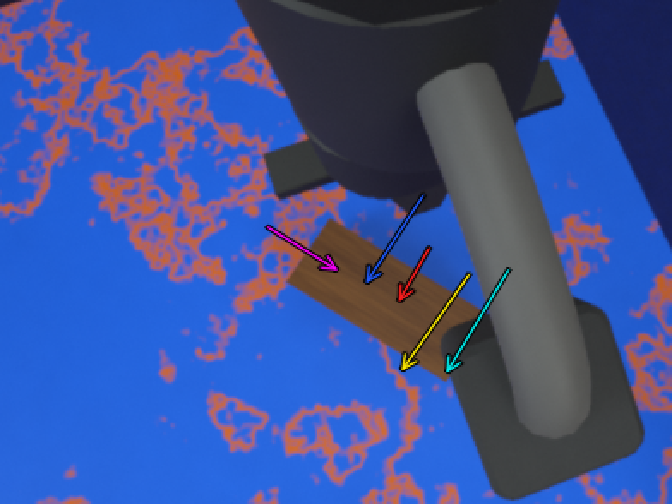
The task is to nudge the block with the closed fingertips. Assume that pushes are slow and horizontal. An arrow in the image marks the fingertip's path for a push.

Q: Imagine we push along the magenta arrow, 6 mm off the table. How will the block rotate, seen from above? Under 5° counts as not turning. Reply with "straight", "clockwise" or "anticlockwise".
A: straight

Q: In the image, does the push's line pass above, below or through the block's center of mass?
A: Through it

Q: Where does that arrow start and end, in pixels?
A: From (267, 227) to (335, 269)
